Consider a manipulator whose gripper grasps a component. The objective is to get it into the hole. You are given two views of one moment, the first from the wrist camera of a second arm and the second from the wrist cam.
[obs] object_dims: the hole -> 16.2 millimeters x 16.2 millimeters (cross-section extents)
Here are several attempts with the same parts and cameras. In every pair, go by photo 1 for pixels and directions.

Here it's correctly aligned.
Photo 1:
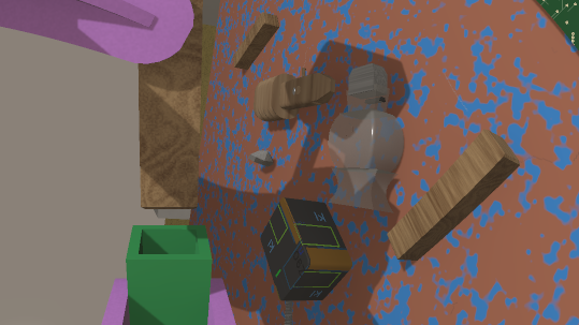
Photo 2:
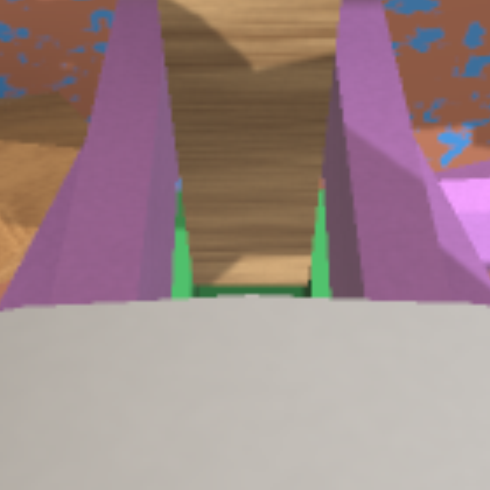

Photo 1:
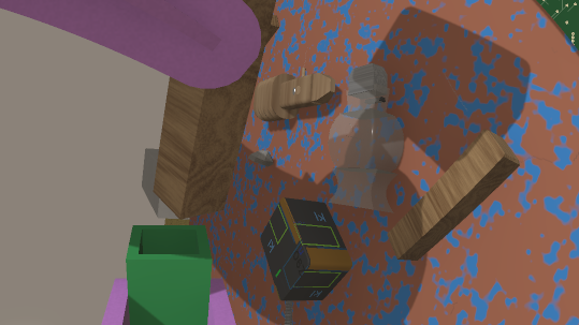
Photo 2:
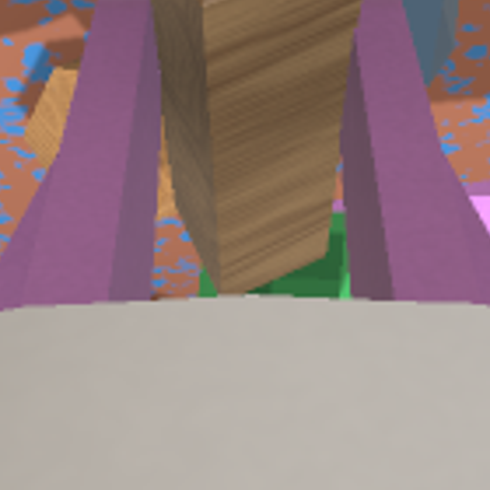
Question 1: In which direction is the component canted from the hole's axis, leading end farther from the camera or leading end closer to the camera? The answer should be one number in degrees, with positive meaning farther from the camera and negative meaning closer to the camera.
+12
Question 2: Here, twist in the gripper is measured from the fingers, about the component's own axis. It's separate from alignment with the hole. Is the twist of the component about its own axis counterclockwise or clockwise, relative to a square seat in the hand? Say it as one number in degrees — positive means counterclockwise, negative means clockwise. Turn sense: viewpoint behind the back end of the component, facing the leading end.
+25
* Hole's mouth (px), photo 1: (169, 240)

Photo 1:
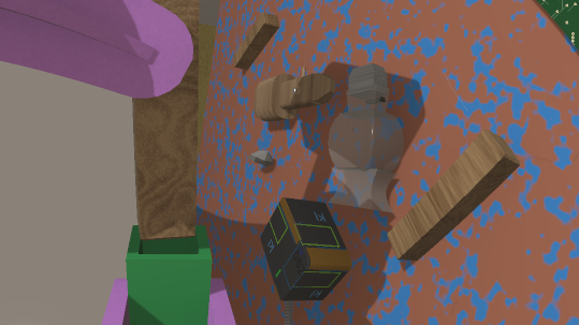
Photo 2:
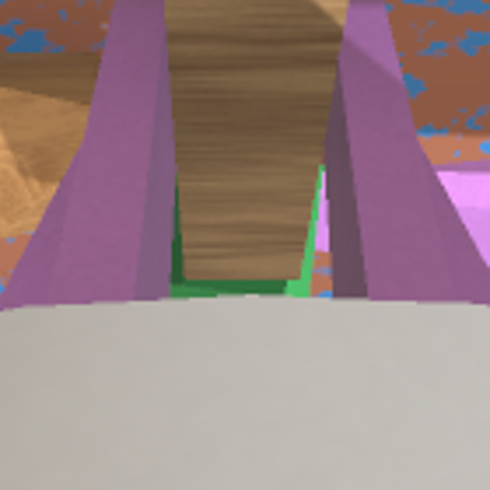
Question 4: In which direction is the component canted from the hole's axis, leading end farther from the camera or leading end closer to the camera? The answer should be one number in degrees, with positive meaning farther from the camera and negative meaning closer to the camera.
+1
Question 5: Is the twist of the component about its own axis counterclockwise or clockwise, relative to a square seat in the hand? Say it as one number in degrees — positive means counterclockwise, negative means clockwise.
0
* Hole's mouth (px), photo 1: (169, 240)

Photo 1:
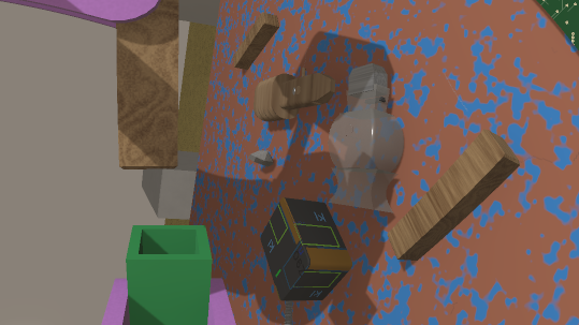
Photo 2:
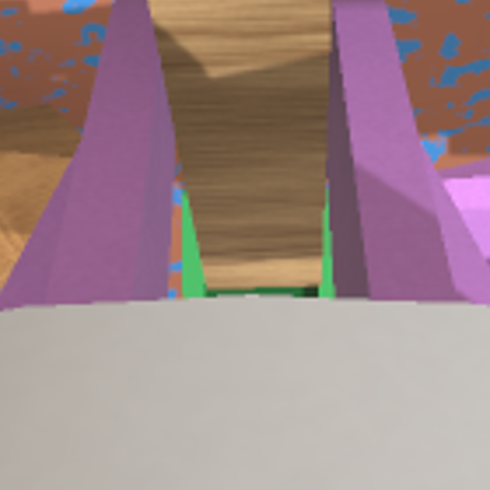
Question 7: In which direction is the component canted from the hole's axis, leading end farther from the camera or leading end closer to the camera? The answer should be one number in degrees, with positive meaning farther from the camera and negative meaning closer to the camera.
-3
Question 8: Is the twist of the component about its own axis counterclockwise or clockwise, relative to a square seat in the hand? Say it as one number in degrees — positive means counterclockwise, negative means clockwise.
+1
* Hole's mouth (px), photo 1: (169, 240)

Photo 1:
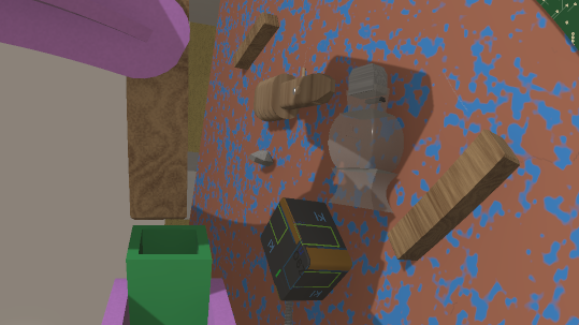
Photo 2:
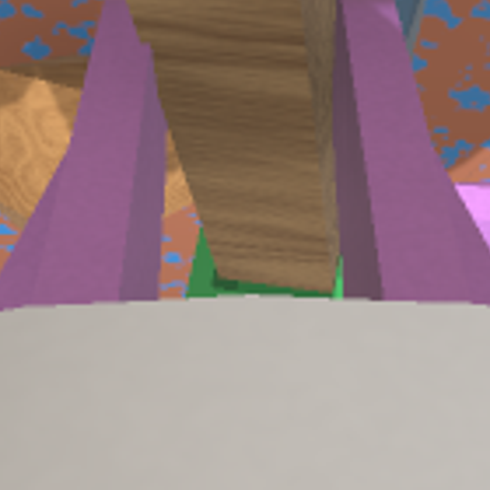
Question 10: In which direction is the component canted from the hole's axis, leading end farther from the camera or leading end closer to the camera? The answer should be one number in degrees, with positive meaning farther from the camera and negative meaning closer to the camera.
-3
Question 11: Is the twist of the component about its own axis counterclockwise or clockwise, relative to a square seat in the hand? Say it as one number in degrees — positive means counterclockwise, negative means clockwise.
-10
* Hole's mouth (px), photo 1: (169, 240)

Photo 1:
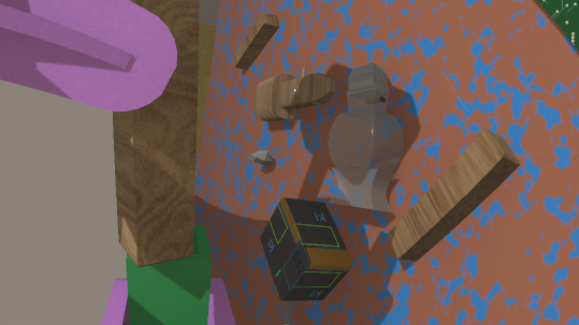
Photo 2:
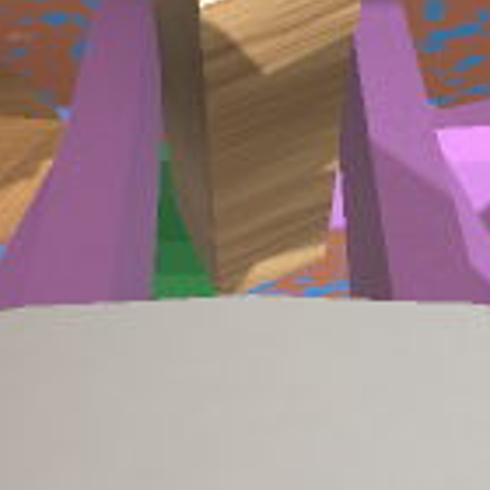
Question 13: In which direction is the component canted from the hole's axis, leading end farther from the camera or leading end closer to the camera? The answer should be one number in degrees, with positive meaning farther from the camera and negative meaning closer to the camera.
0
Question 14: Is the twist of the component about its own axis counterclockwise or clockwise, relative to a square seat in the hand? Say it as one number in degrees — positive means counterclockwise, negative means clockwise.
+24
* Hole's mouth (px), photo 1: (169, 240)
